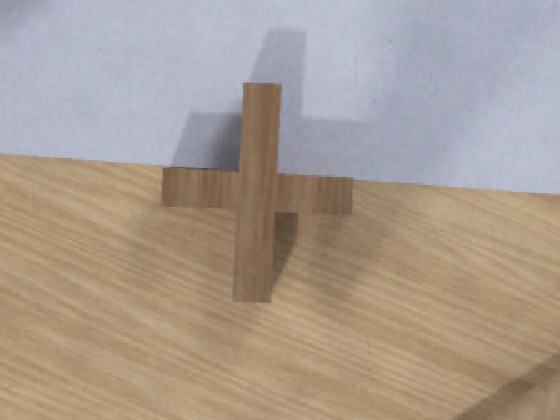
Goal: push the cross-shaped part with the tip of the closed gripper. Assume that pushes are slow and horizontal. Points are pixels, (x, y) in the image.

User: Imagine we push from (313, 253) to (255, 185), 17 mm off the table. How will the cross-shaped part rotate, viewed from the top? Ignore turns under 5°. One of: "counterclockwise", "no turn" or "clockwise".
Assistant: no turn
